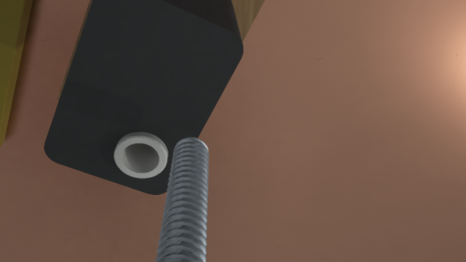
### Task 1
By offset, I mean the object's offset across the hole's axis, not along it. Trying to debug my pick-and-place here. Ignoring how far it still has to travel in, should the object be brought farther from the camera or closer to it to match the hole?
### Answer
Farther
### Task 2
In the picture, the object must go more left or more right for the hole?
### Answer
More left
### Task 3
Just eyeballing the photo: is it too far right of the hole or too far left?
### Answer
It's too far right.
